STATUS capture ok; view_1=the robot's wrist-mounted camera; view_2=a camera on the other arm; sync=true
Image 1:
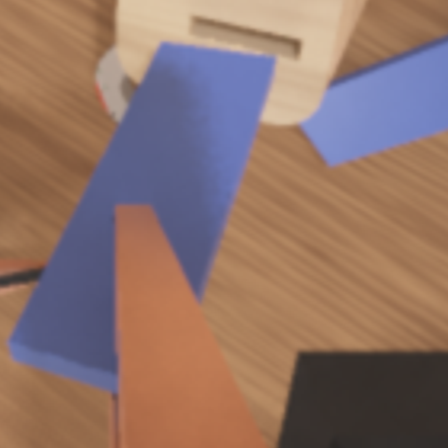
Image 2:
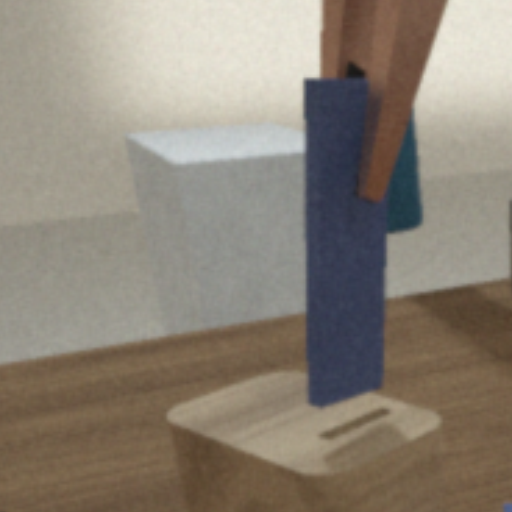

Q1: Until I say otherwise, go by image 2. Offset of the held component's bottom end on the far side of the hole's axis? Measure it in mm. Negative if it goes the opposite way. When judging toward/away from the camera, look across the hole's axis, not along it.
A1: -2.0

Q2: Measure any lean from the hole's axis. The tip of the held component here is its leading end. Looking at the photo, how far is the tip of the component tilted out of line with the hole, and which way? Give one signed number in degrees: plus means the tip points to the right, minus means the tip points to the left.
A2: -7°

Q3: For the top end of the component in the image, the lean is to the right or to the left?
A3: right

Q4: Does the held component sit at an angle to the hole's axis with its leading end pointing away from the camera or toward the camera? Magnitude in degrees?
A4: toward, 1 degree

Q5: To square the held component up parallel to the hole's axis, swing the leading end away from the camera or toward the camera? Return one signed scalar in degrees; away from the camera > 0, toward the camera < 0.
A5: 1

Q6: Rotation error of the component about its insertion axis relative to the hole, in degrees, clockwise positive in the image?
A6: -3

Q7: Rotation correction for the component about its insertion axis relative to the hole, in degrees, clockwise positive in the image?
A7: +3

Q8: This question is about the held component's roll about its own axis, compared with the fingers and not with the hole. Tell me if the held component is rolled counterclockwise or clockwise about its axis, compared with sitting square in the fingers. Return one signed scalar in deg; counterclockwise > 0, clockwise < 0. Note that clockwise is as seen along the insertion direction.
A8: 2

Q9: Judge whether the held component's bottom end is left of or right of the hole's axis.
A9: left

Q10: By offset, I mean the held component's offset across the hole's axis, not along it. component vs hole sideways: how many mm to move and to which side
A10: 1.8 mm, right
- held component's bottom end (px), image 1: (217, 57)
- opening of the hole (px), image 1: (243, 37)
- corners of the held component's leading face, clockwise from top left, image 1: (161, 40), (276, 56), (275, 74), (162, 58)
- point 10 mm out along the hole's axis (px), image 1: (228, 61)
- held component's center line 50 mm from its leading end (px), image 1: (145, 228)
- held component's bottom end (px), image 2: (346, 395)
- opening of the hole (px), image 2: (356, 423)
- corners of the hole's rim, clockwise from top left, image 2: (316, 435), (381, 407), (394, 411), (329, 440)
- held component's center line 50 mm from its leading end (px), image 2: (347, 207)
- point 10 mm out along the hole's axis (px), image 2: (352, 389)
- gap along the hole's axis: 9.2 mm
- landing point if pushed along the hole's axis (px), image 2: (350, 426)
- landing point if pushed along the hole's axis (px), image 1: (231, 36)
